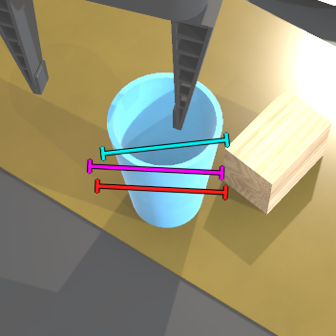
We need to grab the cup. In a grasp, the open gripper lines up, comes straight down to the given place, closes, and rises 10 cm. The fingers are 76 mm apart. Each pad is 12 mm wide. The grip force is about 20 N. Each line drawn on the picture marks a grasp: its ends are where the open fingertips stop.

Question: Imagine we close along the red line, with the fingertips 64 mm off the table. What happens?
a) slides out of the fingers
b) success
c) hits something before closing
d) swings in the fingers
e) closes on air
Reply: a
